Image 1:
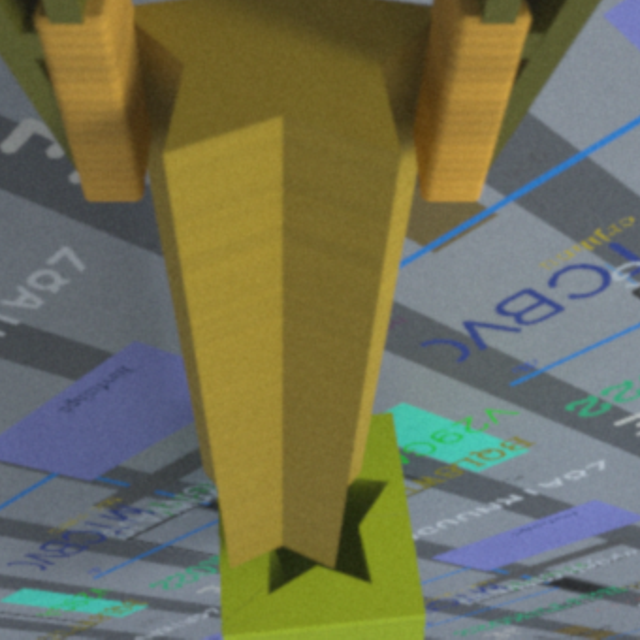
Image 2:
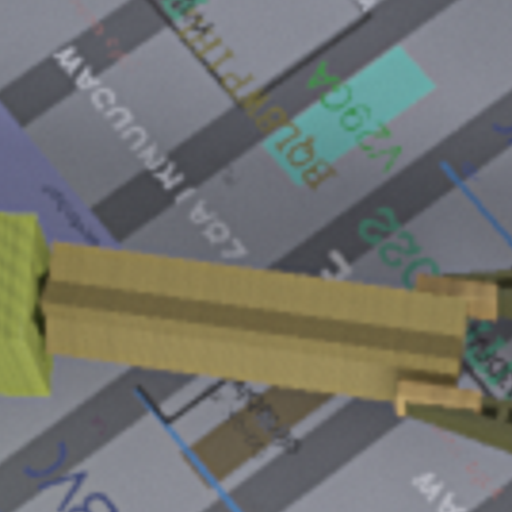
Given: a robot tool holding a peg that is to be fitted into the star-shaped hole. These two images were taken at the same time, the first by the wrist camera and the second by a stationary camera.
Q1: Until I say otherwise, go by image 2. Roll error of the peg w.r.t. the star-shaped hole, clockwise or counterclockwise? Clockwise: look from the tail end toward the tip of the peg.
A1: Clockwise
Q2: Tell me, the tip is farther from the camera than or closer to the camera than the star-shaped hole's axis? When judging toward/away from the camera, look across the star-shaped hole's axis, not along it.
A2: Farther
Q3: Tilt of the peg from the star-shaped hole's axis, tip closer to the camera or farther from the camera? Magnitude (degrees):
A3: 3° farther
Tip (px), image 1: (282, 497)
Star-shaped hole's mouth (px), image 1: (312, 516)
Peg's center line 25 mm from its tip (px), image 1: (282, 450)
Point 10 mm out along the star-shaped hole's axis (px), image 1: (308, 500)
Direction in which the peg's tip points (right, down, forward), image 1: [0.00, 0.63, 0.78]
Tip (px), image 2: (53, 295)
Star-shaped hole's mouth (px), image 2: (43, 307)
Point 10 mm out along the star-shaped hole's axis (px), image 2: (76, 309)
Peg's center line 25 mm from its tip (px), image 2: (134, 306)
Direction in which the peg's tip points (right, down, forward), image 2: [-0.99, -0.14, 0.03]
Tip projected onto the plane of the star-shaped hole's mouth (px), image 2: (47, 295)
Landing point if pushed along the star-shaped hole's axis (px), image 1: (283, 500)
